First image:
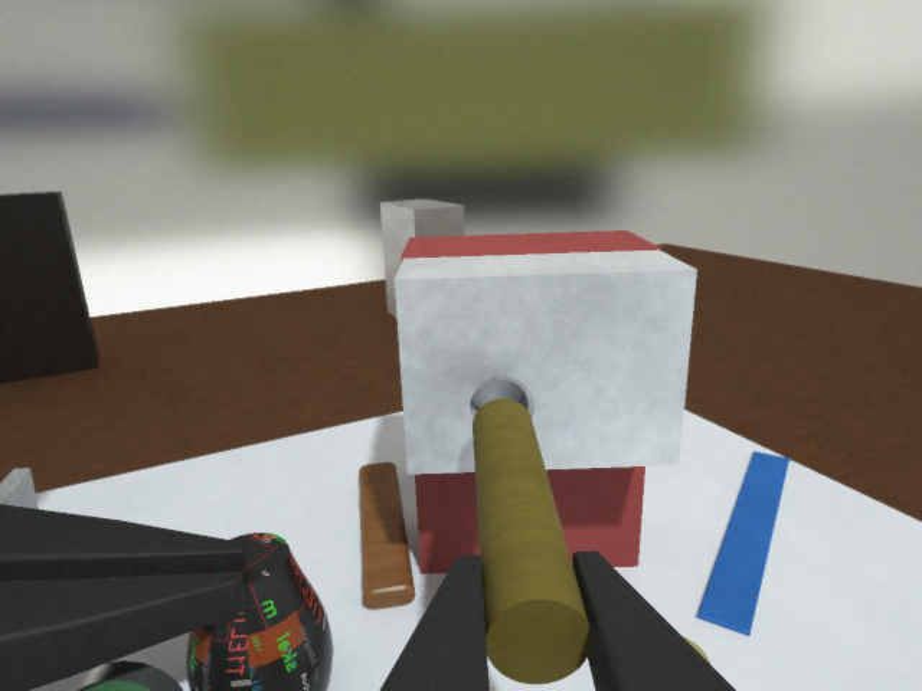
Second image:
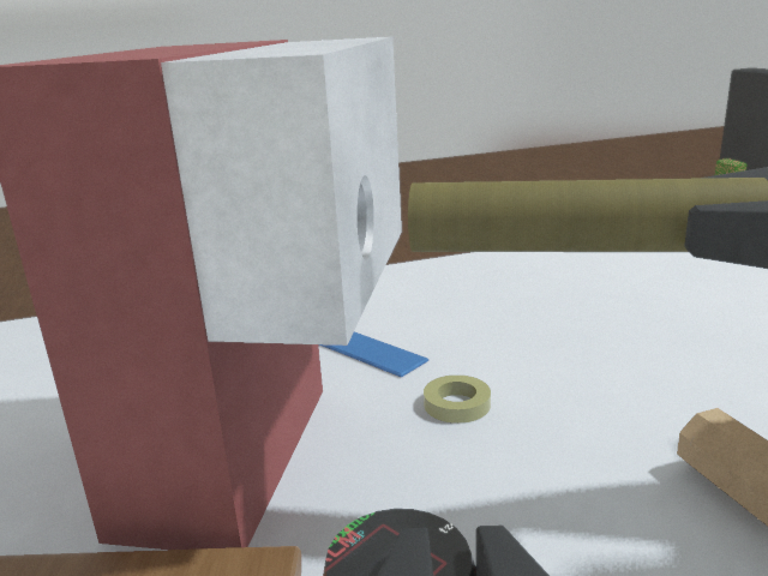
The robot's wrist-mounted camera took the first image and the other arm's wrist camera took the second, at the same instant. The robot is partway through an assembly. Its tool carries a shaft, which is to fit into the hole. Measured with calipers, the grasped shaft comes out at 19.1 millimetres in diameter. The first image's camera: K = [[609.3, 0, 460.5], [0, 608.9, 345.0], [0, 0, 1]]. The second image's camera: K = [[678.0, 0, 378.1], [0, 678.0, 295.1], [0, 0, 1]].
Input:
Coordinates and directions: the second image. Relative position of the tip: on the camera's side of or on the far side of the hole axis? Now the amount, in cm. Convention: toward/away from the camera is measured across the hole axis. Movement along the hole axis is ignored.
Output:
0.01 cm to the camera's side
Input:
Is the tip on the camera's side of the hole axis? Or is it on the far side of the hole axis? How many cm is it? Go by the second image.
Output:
0.01 cm to the camera's side
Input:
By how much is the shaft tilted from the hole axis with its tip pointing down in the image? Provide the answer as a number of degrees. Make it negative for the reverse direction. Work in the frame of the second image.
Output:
+0.1
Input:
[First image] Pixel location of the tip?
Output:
(502, 426)
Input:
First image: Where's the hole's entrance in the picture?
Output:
(499, 408)
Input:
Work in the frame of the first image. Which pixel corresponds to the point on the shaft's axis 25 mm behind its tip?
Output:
(509, 465)
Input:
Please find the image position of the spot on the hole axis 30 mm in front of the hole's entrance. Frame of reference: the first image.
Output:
(507, 451)
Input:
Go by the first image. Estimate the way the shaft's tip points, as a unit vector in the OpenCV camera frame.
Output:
[-0.01, -0.31, 0.95]
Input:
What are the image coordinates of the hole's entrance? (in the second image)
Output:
(365, 217)
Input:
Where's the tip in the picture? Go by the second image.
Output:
(413, 217)
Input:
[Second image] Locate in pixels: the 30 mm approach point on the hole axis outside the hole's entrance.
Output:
(472, 217)
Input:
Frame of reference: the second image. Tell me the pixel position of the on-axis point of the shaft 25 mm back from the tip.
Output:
(504, 216)
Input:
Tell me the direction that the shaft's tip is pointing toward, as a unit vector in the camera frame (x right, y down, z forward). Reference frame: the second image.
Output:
[-0.98, -0.02, 0.19]
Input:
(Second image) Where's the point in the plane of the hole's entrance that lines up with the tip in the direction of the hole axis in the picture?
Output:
(365, 217)
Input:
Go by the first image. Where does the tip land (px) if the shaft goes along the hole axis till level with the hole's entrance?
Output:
(499, 408)
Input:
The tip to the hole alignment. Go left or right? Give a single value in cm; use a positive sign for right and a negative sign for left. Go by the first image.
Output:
+0.01
